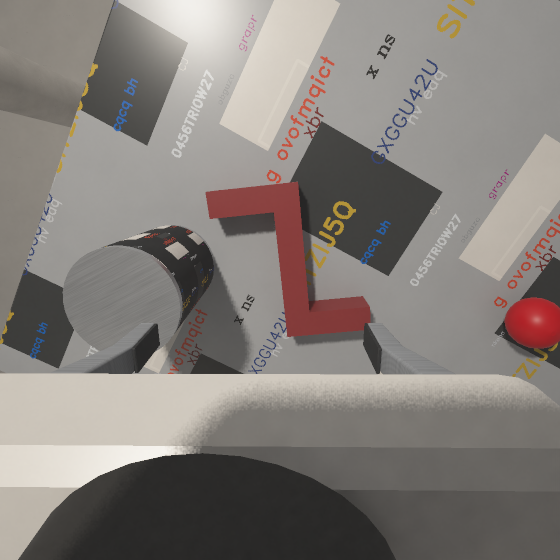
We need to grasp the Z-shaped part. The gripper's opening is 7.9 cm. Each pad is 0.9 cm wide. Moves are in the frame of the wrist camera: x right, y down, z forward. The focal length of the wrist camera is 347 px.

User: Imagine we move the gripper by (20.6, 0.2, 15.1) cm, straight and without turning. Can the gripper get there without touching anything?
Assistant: Yes

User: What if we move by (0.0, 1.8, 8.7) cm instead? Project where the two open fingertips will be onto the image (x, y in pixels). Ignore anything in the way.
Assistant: (206, 341) and (330, 341)

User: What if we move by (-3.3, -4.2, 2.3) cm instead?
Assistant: (105, 233) and (279, 232)

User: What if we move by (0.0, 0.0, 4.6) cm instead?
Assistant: (189, 320) and (341, 320)

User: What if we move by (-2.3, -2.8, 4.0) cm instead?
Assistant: (140, 266) and (297, 265)
